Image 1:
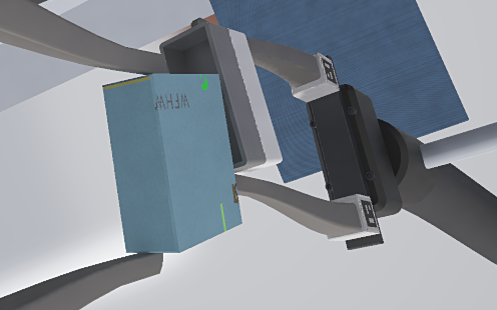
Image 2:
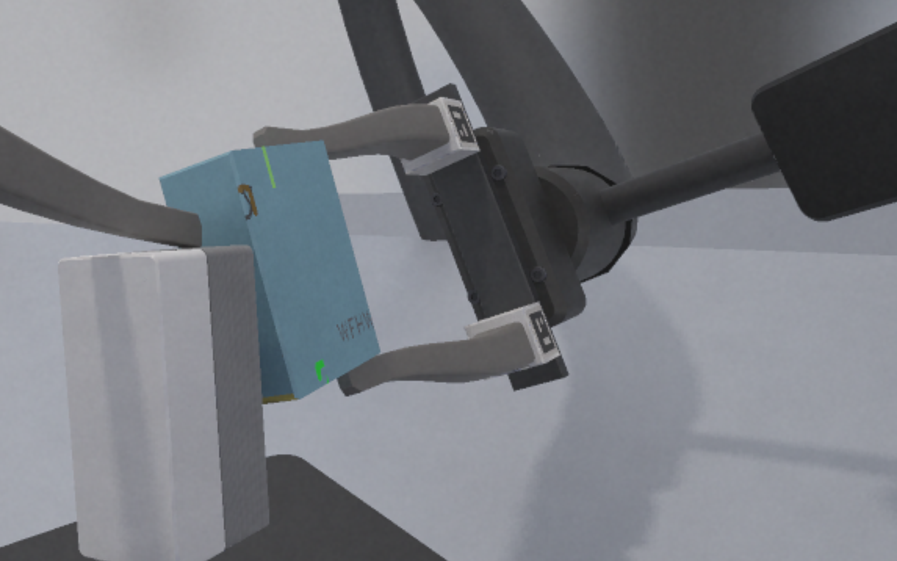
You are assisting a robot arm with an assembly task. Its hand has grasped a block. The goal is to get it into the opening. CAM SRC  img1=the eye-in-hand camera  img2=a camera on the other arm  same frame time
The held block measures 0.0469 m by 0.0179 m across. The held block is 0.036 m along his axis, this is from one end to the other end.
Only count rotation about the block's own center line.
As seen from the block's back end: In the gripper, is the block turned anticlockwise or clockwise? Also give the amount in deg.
anticlockwise, 8.0°
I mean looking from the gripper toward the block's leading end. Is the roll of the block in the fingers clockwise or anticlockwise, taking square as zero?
anticlockwise
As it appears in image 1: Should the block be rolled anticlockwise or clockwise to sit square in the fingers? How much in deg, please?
clockwise, 8.0°
